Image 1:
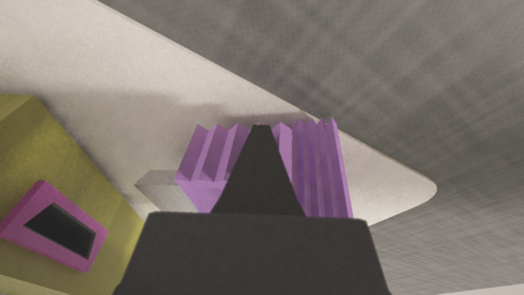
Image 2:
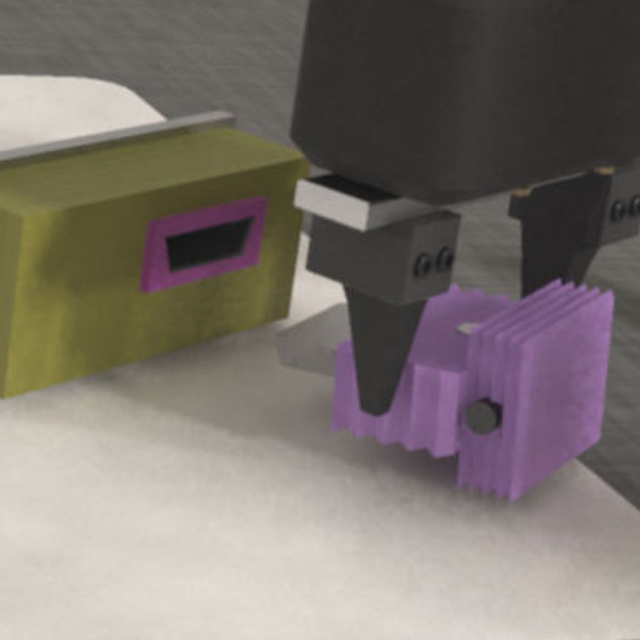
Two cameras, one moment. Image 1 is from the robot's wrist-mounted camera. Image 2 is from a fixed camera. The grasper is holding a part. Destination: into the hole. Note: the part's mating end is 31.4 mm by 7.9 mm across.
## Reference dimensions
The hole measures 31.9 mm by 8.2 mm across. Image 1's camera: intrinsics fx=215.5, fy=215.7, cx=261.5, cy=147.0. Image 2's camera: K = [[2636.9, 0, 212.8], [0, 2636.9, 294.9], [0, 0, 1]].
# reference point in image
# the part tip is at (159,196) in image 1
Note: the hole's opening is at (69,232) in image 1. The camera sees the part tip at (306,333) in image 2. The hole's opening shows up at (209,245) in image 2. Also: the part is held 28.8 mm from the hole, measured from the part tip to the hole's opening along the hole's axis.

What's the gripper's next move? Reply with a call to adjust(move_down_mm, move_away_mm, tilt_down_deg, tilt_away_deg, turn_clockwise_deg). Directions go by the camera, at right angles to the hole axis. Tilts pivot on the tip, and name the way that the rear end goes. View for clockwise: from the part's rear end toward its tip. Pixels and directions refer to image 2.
adjust(-11.1, -8.3, 7, -6, 2)

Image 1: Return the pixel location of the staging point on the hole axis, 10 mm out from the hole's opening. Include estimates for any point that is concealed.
(97,232)

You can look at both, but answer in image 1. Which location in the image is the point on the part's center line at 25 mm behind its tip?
(220,199)

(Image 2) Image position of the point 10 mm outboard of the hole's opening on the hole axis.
(241,257)

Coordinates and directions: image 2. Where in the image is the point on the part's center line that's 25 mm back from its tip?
(402,356)

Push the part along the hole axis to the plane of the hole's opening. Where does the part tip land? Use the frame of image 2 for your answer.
(210,296)

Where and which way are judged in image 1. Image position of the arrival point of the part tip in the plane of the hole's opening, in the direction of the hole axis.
(85,194)

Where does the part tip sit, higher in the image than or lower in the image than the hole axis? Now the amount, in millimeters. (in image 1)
13.7 mm higher

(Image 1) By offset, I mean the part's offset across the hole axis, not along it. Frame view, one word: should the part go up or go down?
down
